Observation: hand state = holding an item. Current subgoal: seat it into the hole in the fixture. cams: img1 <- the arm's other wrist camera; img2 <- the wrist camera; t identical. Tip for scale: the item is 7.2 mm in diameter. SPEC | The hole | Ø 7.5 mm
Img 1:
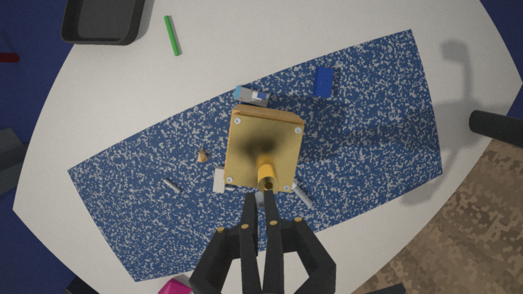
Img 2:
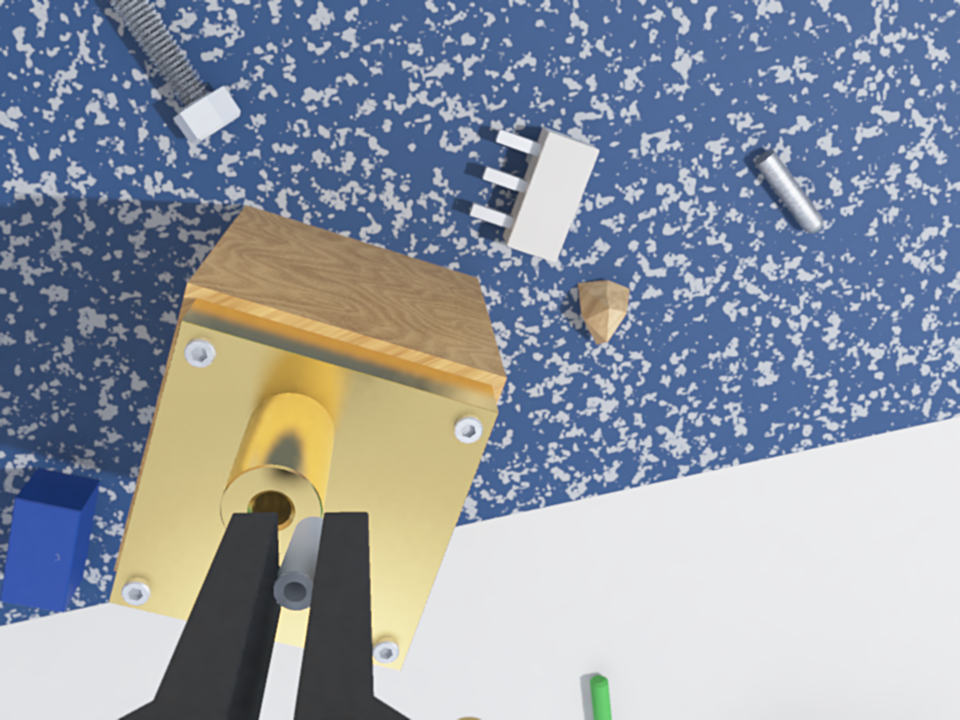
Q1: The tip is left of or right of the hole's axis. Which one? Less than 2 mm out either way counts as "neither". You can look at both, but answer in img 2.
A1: right
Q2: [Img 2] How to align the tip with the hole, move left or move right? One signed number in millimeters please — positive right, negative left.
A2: -9
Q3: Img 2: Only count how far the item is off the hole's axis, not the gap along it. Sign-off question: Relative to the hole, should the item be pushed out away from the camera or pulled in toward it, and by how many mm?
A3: Out away from the camera, 4 mm
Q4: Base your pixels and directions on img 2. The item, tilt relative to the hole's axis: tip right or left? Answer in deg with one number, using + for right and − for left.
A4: 5
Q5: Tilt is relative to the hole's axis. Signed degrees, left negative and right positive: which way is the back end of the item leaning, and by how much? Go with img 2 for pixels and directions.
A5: -5°
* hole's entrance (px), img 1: (268, 186)
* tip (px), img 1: (259, 195)
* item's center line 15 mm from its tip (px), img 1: (260, 203)
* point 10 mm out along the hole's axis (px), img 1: (269, 190)
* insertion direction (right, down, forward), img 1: [-0.02, -0.24, 0.97]
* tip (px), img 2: (314, 534)
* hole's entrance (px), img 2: (271, 511)
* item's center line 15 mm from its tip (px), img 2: (299, 579)
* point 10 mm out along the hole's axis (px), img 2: (264, 538)
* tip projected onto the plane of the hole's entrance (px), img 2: (319, 501)
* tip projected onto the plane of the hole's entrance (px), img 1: (258, 189)
